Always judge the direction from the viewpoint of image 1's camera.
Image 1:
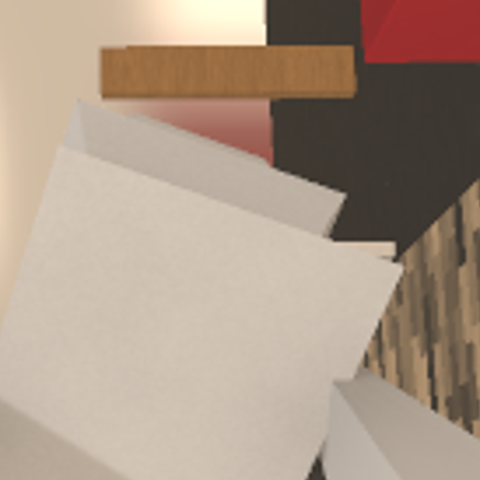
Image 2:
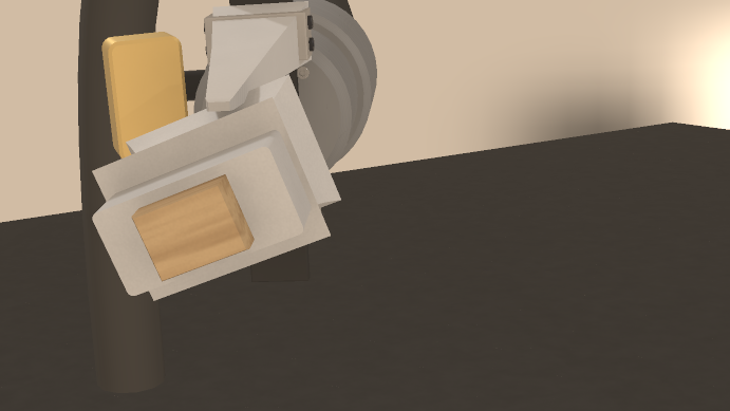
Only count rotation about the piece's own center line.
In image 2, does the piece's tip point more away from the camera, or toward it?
Toward
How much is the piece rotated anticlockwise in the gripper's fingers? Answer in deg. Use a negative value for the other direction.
-19
